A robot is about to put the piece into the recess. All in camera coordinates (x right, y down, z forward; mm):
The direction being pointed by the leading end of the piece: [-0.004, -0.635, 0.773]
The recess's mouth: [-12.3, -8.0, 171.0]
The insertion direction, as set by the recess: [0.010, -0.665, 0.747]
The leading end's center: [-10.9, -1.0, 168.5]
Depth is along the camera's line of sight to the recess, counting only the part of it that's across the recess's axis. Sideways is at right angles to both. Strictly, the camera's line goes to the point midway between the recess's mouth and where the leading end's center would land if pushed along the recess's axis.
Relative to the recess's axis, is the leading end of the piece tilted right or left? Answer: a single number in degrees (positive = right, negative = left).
-1
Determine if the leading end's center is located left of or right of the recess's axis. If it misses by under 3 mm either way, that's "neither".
neither
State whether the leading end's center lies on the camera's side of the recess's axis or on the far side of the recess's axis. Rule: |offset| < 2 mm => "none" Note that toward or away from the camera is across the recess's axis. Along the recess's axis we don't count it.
far side
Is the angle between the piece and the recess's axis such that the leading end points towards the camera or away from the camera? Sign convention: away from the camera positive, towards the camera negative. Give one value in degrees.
2
